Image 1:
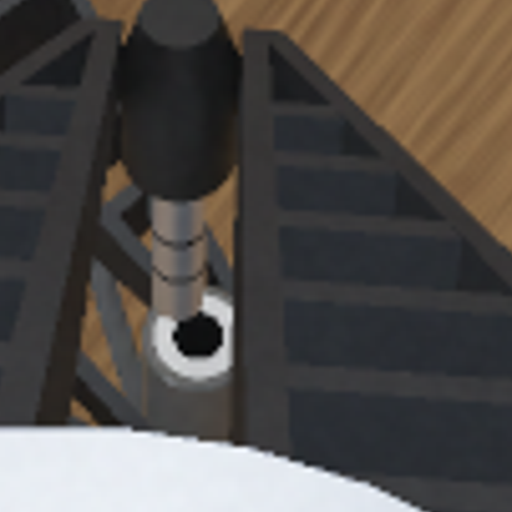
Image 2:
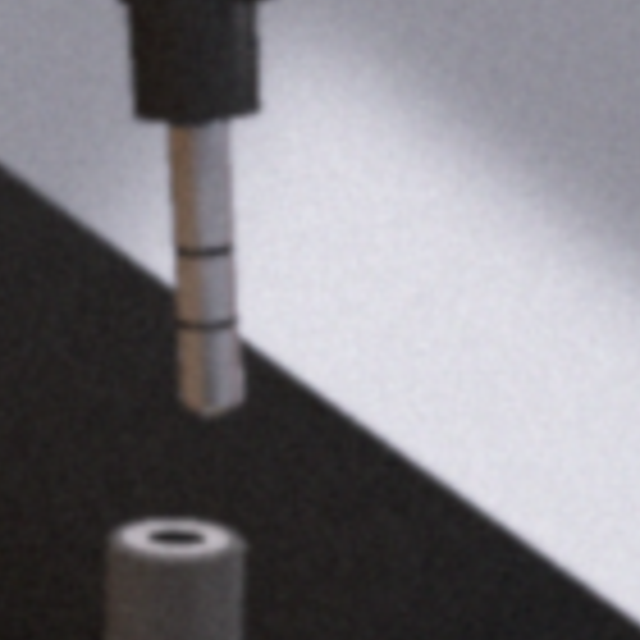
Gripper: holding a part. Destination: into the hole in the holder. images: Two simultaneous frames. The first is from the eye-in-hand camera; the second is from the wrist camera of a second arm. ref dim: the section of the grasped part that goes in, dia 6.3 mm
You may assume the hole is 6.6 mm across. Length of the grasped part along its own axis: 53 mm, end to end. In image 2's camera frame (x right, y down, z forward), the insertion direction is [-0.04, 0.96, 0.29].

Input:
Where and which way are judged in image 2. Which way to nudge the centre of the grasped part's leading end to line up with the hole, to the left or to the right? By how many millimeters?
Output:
Left, 3.4 mm
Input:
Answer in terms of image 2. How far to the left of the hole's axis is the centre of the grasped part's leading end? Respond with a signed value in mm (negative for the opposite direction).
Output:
-3.4
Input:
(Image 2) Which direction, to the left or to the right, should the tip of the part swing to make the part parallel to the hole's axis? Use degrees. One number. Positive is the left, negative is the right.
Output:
+5
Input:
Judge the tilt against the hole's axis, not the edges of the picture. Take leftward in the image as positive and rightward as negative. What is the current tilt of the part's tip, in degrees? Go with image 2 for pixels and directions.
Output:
-5°
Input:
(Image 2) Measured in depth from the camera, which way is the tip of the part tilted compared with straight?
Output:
Away from the camera
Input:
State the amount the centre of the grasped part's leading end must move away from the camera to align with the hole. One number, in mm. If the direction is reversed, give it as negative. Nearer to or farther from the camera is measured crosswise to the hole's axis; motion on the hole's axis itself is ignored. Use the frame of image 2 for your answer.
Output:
+0.7
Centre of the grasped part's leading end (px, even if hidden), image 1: [177, 301]
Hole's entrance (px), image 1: [198, 335]
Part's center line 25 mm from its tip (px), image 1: [178, 181]
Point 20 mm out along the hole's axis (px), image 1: [202, 269]
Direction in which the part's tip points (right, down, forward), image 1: [0.00, 0.74, 0.68]
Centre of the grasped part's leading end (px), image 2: [212, 406]
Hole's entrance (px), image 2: [176, 537]
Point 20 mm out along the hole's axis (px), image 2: [182, 354]
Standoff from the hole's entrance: 14.7 mm
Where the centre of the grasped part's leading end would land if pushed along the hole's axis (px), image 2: [207, 540]
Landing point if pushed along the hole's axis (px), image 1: [176, 349]
